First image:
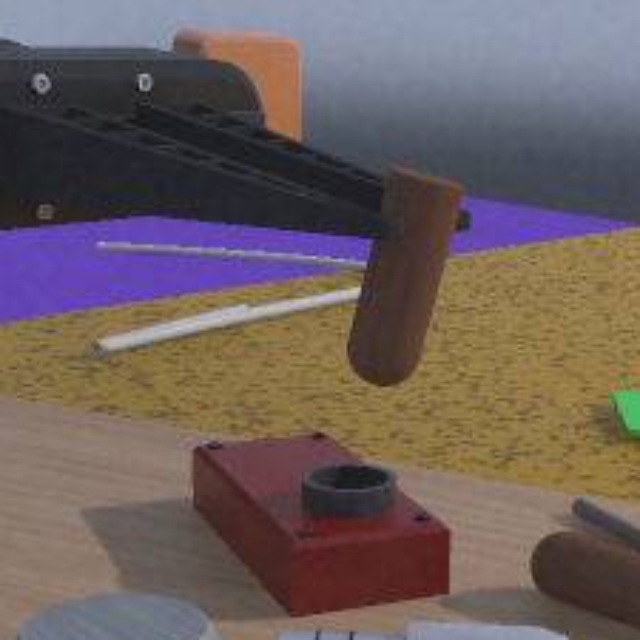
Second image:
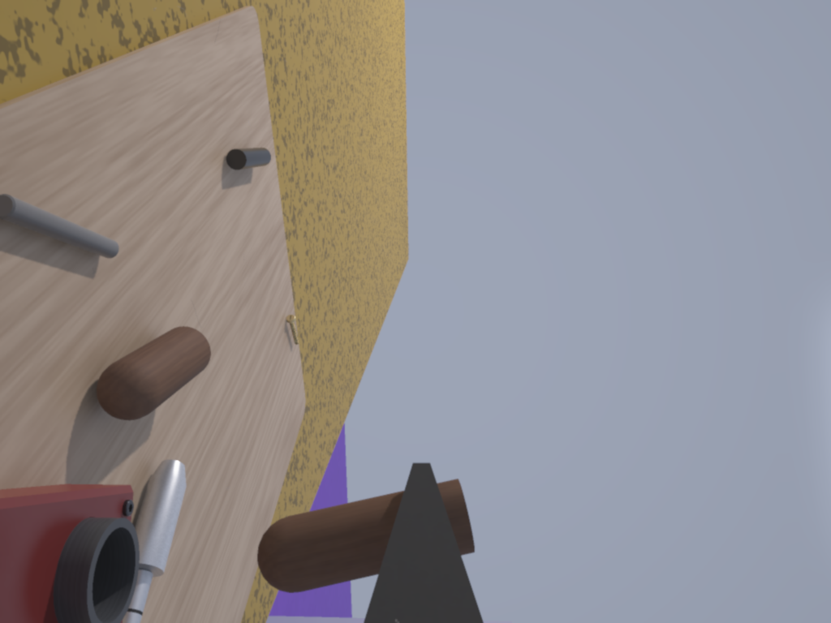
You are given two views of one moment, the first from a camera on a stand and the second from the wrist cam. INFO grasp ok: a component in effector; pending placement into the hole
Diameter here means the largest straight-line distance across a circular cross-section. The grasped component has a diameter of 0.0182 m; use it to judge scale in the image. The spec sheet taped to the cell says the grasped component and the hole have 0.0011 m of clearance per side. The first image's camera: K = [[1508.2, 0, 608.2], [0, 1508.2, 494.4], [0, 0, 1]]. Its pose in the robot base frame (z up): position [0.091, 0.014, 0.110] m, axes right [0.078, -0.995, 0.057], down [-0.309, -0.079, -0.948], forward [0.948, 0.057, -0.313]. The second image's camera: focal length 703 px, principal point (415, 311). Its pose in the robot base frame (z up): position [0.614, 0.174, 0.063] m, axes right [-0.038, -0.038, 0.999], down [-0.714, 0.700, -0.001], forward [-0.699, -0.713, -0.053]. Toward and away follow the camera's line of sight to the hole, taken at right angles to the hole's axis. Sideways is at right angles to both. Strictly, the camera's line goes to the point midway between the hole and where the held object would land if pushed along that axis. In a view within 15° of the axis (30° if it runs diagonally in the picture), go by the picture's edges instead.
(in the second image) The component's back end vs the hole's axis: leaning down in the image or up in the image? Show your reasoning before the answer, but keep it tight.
Tip at (259, 561)
50 mm back along its center line: (456, 517)
If it were straight, that would be at (462, 565)
The difference has a component of 48.4 px up in the image
At about 4.26 px/mm, that's 48.4 / 4.26 = 11.4 mm
Its back end leans asin(11.4 / 50) = 13° that way, so its tip points down in the image
Answer: up
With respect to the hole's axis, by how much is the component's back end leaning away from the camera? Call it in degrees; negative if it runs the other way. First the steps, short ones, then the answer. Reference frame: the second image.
If it were straight, the component would be seen about 75° from end-on
It's seen about 78° from end-on
Its back end leans 78 - 75 = 3° farther from the camera, so its tip points closer to the camera
Answer: 3
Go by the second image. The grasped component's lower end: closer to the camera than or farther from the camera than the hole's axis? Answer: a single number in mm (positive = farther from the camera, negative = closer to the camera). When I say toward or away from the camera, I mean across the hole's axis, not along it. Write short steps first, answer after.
The second image: tip at (259, 561), hole at (115, 574)
The first image: tip at (375, 383), hole at (349, 477)
Let g be the gap along the axis, d the offset away from the second image's camera, and s the offset downward in the second image
s ≈ -3.5 mm
In the second image it looks 32.4 mm out along the axis: 0.91 g + 0.42 d = 32.4
In the first image it looks 23.3 mm out along the axis: 0.95 g - 0.3 d - 0.06 s = 23.3
Solving: g = 28.9 mm, d = 14.5 mm
Answer: 14.5
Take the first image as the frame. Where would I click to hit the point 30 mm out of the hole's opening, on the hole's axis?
(349, 365)
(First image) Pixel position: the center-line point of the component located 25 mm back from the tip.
(400, 287)
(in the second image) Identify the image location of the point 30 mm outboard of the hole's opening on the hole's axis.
(245, 576)
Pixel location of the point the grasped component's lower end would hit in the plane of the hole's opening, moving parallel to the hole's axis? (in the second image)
(144, 559)
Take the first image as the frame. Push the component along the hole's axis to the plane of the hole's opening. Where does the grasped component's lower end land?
(374, 494)
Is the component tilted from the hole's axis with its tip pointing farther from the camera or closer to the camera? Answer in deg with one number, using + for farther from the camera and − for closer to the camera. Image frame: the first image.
-1
